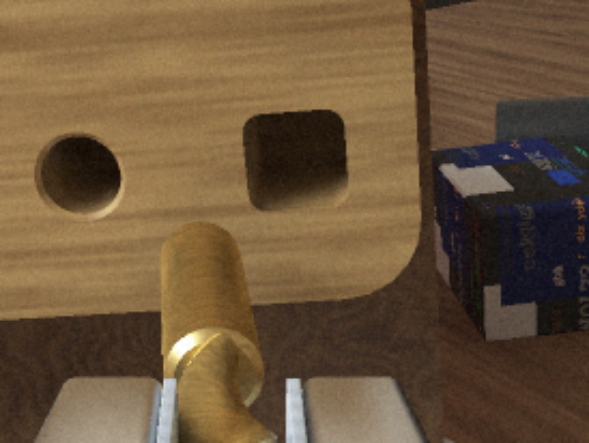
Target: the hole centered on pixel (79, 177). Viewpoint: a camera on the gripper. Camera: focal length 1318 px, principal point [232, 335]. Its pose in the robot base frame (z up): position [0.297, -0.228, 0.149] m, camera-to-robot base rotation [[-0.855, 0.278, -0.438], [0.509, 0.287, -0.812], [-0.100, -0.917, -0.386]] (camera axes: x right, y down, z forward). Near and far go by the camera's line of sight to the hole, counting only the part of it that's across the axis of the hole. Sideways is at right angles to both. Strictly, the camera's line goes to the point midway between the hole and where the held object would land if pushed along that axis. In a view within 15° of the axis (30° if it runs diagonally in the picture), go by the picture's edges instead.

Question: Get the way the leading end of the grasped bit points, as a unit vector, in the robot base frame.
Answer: [-0.46, -0.89, 0.00]

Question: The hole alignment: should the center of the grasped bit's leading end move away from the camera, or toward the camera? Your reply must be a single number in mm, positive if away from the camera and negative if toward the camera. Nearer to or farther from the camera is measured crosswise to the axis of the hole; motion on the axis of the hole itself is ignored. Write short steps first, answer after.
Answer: Leading end at [200, 258], hole at [79, 177]
Gap along the axis ≈ 5.7 mm
Pushed straight in, it lands at [205, 240]
Its miss has a component of 0.4 px away from the camera
Scale that way ≈ 8.3 px/mm
Offset = 0.4 / 8.3 = 0.0 mm
=> 0.0

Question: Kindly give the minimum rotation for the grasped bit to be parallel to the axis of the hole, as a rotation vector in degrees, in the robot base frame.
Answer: [0, 0, -9]

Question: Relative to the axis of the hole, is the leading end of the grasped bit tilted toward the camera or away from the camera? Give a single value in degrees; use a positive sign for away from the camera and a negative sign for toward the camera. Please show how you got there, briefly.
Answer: Leading end at [200, 258]
30 mm back along its center line: [213, 368]
If it were straight, that would be at [162, 372]
The difference has a component of 24.4 px toward the camera
At about 10.14 px/mm, that's 24.4 / 10.14 = 2.4 mm
Its rear end leans asin(2.4 / 30) = 5° that way, so its leading end points away from the camera
=> +5

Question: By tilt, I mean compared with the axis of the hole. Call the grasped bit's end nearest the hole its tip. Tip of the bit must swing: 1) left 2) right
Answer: 2

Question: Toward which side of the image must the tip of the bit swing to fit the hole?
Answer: Right

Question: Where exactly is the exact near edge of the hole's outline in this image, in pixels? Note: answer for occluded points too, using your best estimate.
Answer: [96, 142]

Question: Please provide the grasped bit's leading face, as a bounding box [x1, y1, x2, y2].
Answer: [167, 227, 231, 288]

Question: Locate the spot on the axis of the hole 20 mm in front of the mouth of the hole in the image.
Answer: [40, 235]

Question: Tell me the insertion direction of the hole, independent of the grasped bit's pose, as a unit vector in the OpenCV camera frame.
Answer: [0.09, -0.40, 0.91]
